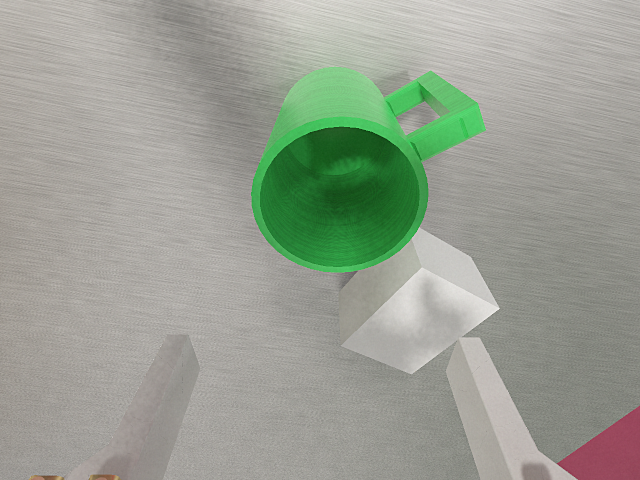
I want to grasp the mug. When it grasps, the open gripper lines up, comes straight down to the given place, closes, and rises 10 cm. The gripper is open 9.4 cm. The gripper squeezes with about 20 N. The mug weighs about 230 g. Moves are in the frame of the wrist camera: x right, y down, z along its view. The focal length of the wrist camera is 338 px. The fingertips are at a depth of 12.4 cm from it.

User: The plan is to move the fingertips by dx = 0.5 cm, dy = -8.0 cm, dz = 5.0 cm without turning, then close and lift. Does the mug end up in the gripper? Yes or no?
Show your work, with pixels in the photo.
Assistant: Open fingertips: [239, 164] and [422, 165]
Their height above the table: 6.2 cm
Way in: clear.
The fingers overlap it by 4.2 cm from their tips.
Width at the pads: 7.0 cm
Once gripped, the pads press on it head-on.
Weight: about 230 g
Center of mass: [346, 147], 0.8 cm horizontally from the middle of where it's gripped
The pads can hold that.
Answer: Yes

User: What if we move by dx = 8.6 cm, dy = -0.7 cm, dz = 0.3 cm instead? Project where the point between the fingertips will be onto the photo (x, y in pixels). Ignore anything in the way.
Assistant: [553, 333]

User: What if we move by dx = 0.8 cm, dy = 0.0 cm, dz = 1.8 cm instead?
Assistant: [342, 339]

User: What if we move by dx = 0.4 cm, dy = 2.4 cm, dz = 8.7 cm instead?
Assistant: [327, 345]

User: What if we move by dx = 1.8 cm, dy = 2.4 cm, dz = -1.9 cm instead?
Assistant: [381, 450]
